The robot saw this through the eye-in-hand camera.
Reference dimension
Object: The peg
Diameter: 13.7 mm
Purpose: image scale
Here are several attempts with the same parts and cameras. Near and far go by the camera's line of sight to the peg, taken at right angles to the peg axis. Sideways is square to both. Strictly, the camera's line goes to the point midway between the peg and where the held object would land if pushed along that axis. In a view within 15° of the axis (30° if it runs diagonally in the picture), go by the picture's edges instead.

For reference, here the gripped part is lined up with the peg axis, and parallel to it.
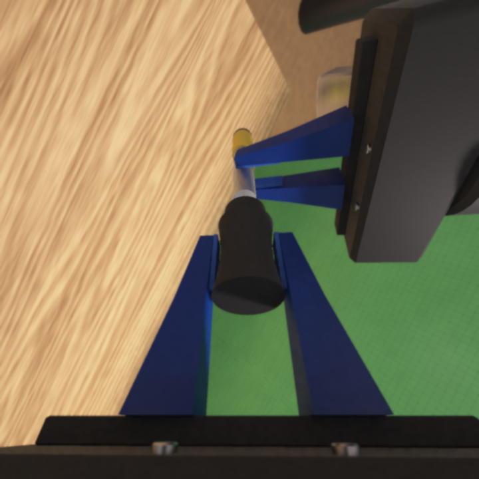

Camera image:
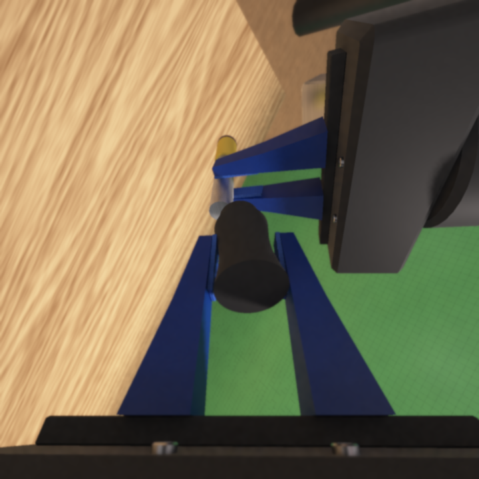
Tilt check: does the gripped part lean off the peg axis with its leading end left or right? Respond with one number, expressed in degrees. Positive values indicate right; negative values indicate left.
-4
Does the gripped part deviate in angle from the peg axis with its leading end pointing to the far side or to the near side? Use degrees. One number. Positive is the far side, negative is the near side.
10

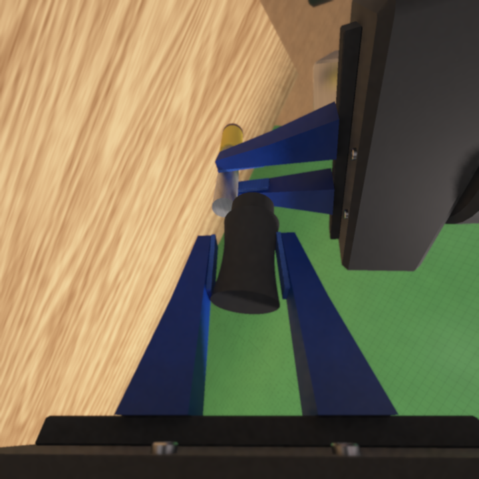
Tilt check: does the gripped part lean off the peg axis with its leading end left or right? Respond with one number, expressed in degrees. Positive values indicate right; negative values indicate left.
4
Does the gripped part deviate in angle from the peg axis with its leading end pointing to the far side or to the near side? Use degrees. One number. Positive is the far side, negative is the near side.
-7

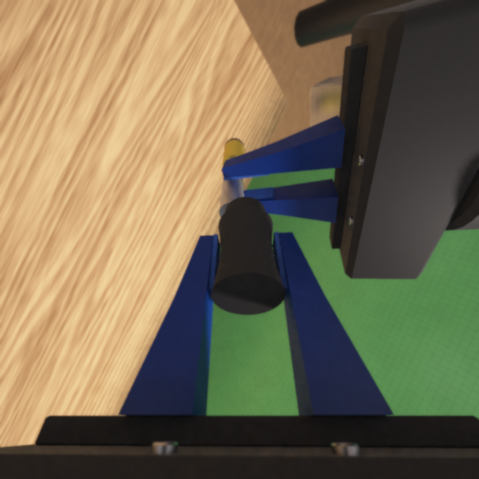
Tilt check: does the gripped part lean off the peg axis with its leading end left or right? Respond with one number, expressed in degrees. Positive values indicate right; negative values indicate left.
0
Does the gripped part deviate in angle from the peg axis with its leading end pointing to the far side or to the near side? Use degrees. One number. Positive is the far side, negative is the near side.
0

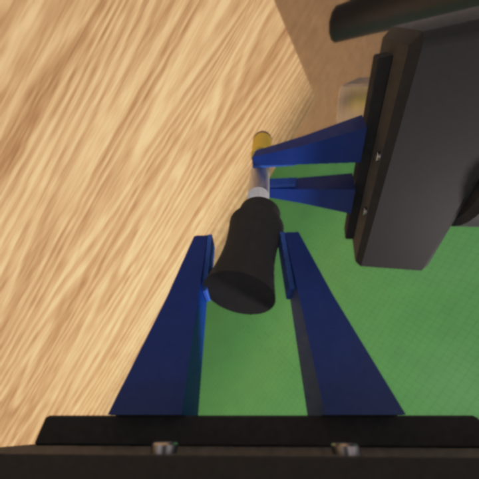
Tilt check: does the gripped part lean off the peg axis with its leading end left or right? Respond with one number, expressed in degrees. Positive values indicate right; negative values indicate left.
7
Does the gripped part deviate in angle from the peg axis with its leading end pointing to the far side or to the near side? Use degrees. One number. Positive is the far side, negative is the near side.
1

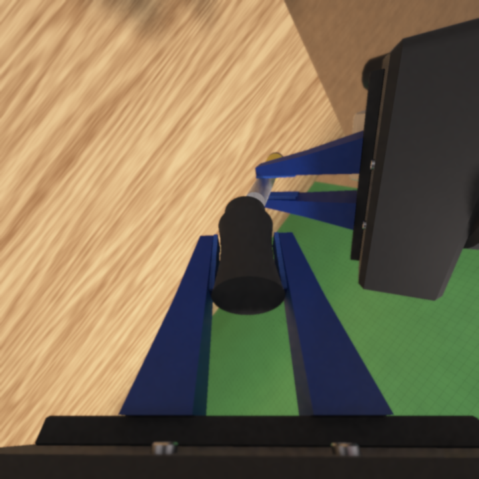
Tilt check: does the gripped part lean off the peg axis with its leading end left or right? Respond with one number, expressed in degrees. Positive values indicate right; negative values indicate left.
-18
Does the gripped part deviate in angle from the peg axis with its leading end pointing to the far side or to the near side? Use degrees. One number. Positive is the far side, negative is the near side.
-3

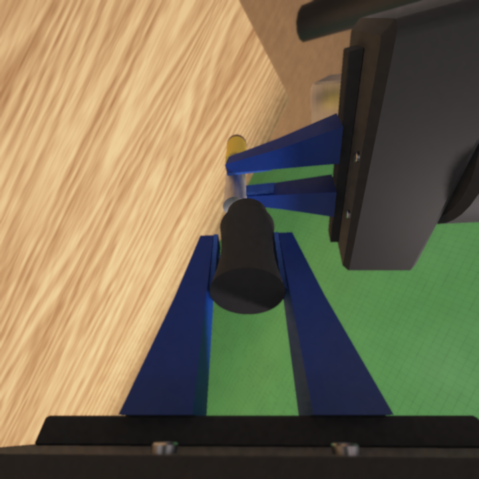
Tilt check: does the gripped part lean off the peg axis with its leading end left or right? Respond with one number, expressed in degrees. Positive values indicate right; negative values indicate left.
1
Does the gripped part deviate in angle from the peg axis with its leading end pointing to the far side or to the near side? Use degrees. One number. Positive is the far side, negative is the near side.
4

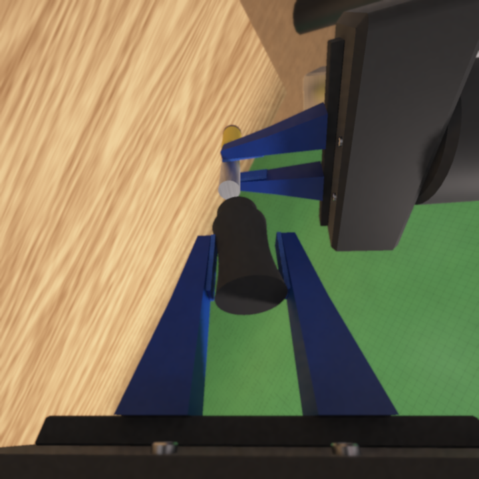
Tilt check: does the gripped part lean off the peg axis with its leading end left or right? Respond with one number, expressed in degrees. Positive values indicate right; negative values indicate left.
-6
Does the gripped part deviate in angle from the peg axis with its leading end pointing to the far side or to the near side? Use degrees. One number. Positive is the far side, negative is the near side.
1
